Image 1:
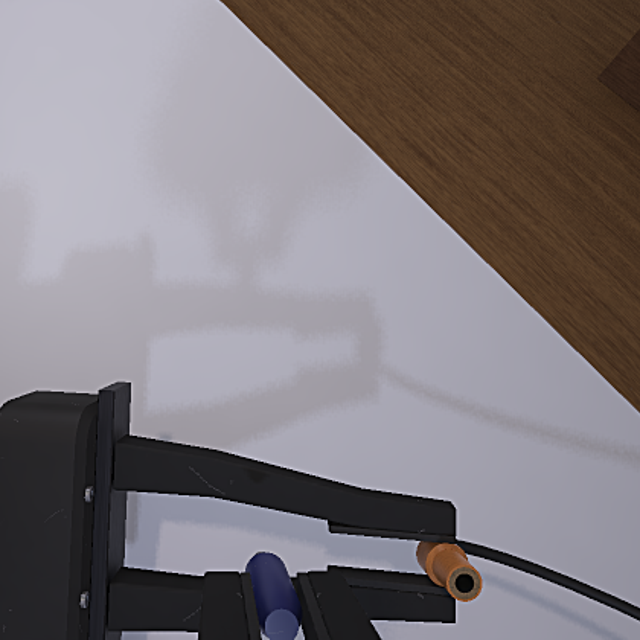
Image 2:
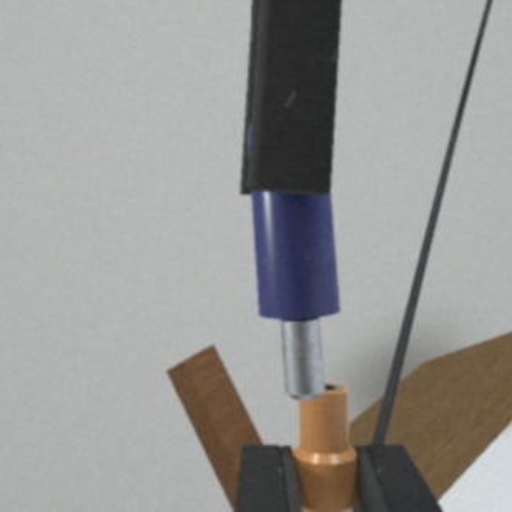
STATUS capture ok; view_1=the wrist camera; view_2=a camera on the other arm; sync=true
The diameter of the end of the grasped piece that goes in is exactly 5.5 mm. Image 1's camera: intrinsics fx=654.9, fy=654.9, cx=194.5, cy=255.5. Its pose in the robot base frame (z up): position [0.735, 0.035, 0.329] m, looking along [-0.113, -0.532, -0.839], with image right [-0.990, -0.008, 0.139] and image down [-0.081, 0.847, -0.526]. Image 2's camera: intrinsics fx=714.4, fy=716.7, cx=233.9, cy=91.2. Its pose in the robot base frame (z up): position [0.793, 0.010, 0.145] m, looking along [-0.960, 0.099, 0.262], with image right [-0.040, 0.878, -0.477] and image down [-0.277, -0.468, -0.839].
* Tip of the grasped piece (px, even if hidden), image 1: (261, 560)
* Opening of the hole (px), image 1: (464, 583)
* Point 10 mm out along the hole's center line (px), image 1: (479, 598)
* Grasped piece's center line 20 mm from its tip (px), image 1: (269, 587)
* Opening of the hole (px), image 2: (323, 387)
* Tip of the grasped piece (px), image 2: (305, 396)
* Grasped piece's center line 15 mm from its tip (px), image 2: (297, 282)
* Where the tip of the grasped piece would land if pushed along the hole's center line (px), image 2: (307, 502)
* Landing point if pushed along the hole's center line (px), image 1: (257, 543)
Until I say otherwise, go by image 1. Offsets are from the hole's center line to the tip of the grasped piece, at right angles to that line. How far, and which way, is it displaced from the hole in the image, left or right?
62.7 mm left
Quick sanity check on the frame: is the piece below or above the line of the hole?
Above
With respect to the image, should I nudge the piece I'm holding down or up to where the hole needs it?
down
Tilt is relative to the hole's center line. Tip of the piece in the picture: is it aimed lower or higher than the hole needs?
lower
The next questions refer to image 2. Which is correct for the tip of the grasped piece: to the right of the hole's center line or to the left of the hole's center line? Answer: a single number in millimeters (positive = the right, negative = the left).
-3.0
